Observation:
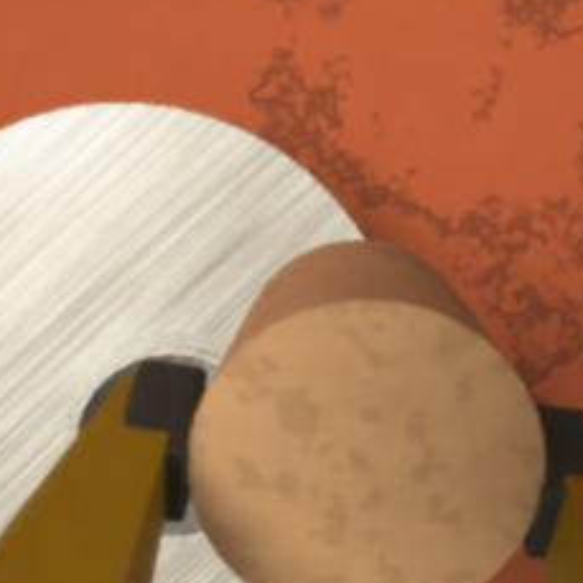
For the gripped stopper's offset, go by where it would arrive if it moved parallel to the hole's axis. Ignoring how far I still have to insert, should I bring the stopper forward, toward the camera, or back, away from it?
I should bring it back.
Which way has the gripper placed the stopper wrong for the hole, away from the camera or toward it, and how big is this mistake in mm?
Toward the camera, 15 mm.
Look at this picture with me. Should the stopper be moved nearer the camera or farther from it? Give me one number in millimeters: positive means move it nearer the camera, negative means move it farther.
-15 mm
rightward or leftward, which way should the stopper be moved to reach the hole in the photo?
leftward
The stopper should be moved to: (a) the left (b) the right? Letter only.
a
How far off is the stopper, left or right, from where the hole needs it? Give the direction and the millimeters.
30 mm right
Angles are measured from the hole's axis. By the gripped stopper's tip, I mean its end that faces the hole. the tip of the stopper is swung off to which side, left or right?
right
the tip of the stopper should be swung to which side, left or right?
left
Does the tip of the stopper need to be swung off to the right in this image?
No.
